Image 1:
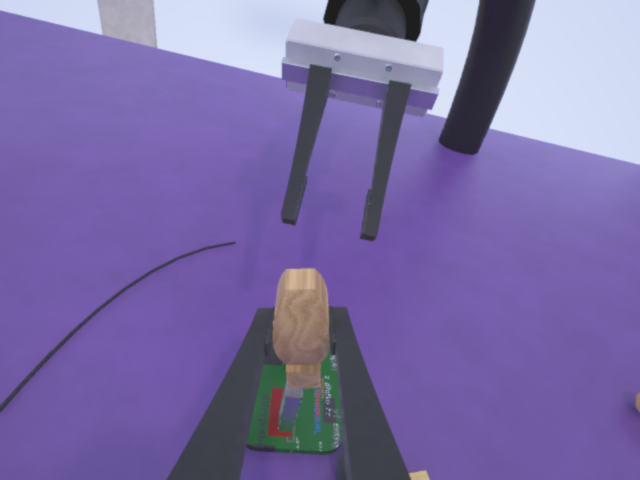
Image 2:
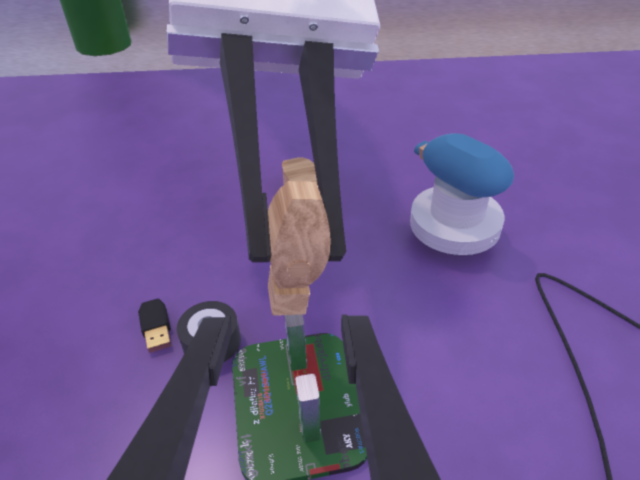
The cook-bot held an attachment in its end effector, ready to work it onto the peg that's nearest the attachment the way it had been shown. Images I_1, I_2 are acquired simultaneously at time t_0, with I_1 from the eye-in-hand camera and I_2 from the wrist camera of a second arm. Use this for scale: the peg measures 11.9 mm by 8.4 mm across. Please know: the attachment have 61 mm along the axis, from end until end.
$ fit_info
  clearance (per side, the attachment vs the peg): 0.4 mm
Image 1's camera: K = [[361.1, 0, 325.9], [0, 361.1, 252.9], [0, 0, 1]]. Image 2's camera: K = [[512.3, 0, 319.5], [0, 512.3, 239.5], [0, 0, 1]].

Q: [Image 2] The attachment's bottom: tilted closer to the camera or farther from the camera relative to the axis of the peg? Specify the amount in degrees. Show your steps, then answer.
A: If it were straight, the attachment would be seen about 42° from end-on
It's seen about 44° from end-on
Its rear end leans 44 - 42 = 2° farther from the camera, so its bottom points closer to the camera
=> 2 degrees closer
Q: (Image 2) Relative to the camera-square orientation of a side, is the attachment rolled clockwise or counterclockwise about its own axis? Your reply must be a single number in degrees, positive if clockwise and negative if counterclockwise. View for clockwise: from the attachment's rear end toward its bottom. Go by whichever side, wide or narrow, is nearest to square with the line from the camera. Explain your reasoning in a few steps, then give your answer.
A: Across its bottom, its midline runs from (269,300) to (302,299)
Square to the camera, that would run from (269,297) to (303,302)
So it's rolled about 15° counterclockwise
=> -15
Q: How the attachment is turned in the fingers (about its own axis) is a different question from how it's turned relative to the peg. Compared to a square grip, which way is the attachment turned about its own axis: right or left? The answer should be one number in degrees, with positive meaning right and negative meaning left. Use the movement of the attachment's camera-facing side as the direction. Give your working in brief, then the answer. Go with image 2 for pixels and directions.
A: Across its bottom, its midline runs from (269,300) to (302,299)
Square in the fingers, that would run from (269,300) to (302,299)
So it's rolled about 0°
=> 0
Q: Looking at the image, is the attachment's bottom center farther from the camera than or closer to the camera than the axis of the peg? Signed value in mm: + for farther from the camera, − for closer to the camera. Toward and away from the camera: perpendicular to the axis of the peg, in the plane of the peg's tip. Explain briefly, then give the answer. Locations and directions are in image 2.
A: Image 2: bottom at (286,299), peg at (293,316)
Image 1: bottom at (304,370), peg at (295,386)
Let g be the gap along the axis, d the offset away from image 2's camera, and s the offset to the right in image 2
s ≈ -2.6 mm
In image 2 it looks 7.8 mm out along the axis: 0.64 g + 0.77 d + 0.01 s = 7.8
In image 1 it looks 8.0 mm out along the axis: 0.53 g - 0.84 d - 0.1 s = 8.0
Solving: g = 13.3 mm, d = -0.9 mm
=> -0.9
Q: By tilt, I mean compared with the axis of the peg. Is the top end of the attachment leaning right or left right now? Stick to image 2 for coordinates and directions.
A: Right
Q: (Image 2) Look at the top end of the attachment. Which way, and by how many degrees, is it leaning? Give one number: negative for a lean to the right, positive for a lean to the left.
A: -11°
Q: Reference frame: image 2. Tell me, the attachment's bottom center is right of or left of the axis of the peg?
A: Left
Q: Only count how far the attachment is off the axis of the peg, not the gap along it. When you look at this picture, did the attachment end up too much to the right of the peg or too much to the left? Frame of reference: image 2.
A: left
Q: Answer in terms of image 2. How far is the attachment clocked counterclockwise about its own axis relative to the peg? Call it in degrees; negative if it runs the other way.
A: 0
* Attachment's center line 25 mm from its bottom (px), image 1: (302,338)
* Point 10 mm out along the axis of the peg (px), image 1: (297,375)
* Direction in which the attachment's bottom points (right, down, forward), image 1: [-0.01, 0.78, 0.62]
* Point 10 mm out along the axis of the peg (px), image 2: (292,302)
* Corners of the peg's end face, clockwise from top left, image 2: (283,308), (300,305), (304,324), (286,327)
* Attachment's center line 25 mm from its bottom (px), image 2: (293,259)
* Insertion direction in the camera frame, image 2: [0.03, 0.74, 0.67]
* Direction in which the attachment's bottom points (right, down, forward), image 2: [-0.15, 0.76, 0.63]
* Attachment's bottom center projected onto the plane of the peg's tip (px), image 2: (288,318)
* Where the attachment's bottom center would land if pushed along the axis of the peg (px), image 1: (300,385)
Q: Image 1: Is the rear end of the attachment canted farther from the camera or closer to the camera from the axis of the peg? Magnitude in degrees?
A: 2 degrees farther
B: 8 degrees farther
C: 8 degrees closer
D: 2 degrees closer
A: D
